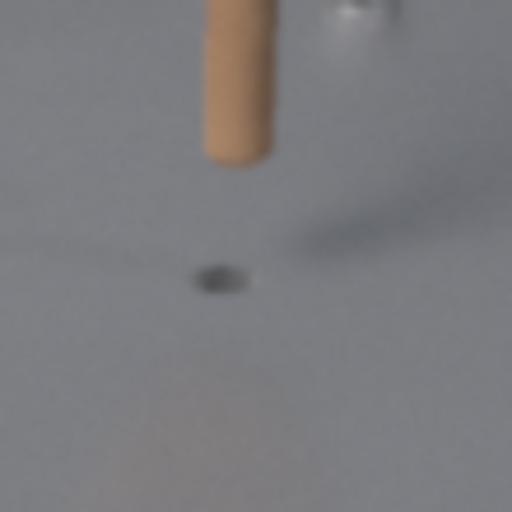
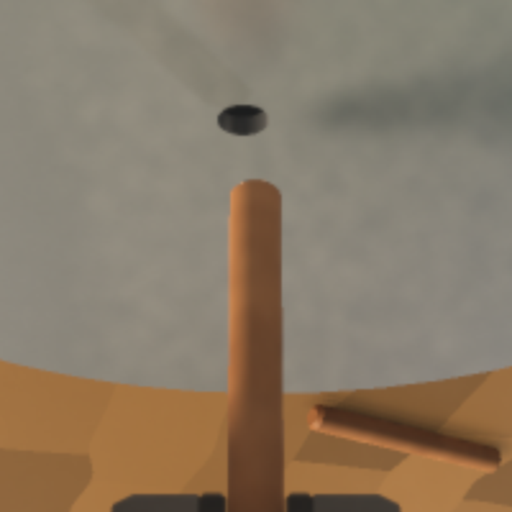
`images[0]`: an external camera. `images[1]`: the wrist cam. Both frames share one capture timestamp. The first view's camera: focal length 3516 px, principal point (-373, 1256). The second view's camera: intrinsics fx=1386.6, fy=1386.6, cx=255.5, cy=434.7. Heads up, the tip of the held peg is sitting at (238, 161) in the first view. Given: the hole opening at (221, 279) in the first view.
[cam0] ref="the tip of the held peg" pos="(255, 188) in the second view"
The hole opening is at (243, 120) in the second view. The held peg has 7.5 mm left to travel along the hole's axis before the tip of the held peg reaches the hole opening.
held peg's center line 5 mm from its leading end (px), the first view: (240, 82)
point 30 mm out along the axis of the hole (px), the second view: (241, 426)
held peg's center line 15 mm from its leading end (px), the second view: (255, 336)
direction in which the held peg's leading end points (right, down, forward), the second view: [0.00, -0.90, 0.44]
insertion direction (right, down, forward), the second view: [0.00, -0.92, 0.38]
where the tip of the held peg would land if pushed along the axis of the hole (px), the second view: (255, 117)
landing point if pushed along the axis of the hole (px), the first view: (231, 274)

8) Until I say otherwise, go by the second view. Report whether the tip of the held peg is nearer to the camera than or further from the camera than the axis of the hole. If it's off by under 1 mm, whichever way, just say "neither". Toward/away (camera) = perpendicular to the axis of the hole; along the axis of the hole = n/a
neither

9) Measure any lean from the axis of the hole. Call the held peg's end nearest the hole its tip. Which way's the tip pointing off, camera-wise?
Away from the camera.

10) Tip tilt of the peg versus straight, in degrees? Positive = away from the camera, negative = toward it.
+4°

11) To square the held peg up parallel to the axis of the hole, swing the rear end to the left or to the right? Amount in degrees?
0°

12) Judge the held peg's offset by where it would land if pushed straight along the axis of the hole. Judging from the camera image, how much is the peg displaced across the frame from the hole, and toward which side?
1 mm toward the right

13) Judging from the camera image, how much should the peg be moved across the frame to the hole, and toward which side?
1 mm toward the left
